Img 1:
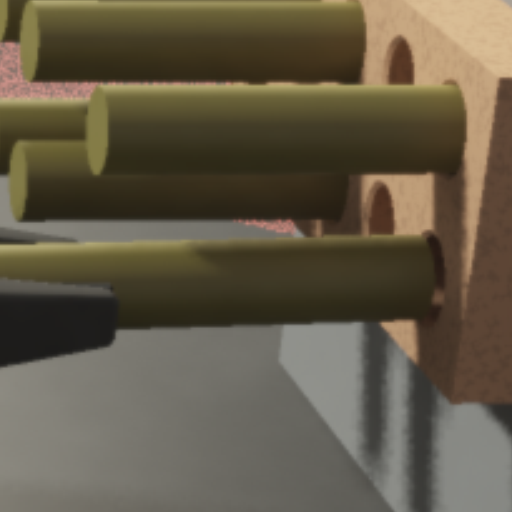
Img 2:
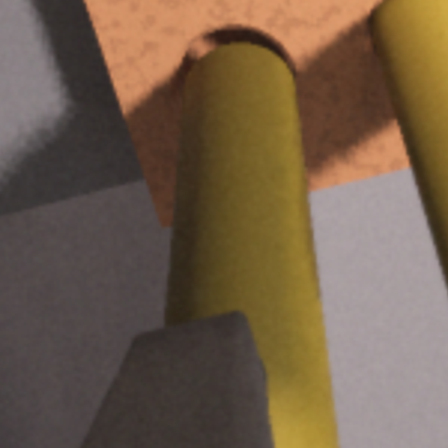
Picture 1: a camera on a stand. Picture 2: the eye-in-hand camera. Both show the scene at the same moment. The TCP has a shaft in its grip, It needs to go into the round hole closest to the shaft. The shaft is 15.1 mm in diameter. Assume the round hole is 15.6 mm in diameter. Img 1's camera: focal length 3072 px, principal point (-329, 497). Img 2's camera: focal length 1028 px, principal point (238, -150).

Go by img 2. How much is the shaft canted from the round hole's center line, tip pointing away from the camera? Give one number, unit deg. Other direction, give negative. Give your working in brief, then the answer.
Tip at (239, 94)
30 mm back along its center line: (242, 237)
If it were straight, that would be at (238, 225)
The difference has a component of 13.0 px further from the camera
At about 8.34 px/mm, that's 13.0 / 8.34 = 1.6 mm
Its rear end leans asin(1.6 / 30) = 3° that way, so its tip points nearer to the camera
So: -3

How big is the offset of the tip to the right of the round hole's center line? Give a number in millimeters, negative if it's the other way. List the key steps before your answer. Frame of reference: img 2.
Tip at (239, 94), round hole at (234, 83)
Gap along the axis ≈ 2.1 mm
Pushed straight in, it lands at (239, 86)
Its miss has a component of 5.6 px to the right
Scale that way ≈ 7.33 px/mm
Offset = 5.6 / 7.33 = 0.8 mm
So: 0.8
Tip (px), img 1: (417, 277)
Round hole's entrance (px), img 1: (427, 279)
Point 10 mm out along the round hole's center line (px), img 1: (371, 279)
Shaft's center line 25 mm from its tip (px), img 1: (280, 281)
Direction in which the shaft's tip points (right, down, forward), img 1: [0.99, -0.04, 0.16]
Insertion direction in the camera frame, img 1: [0.99, -0.01, 0.11]
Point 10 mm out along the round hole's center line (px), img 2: (233, 119)
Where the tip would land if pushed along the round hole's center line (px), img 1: (429, 277)
